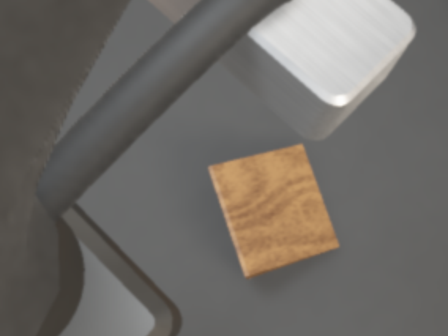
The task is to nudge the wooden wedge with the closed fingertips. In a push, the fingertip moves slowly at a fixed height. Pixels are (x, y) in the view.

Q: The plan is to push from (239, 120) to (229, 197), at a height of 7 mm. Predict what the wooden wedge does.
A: It slides, and turns counterclockwise by about 25° (seen from above).
